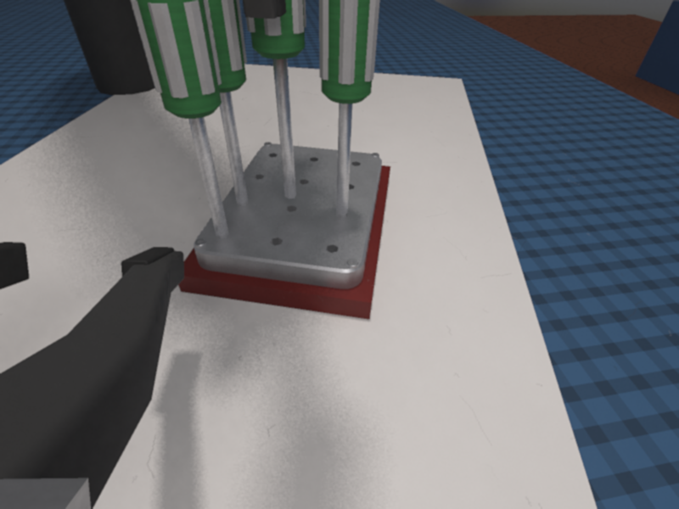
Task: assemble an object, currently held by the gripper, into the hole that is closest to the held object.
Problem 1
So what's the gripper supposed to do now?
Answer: It's lined up and straight, so push it straight in.
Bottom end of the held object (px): (290, 196)
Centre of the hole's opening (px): (291, 208)
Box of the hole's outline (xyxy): [286, 205, 296, 211]
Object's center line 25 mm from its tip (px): (287, 156)
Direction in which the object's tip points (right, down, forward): [-0.02, 0.75, 0.66]
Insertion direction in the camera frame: [-0.02, 0.75, 0.66]
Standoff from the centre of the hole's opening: 8.7 mm
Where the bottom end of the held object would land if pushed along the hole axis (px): (291, 208)
